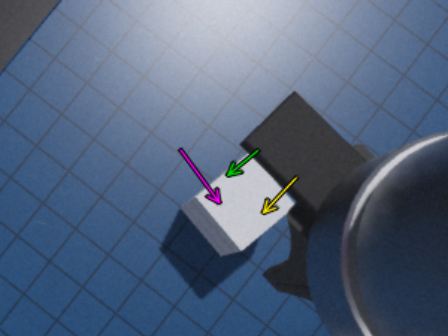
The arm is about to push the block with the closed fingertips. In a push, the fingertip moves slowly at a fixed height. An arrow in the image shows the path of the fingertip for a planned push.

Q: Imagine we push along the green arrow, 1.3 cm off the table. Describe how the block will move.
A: It slides, and turns counterclockwise by about 15° (seen from above).
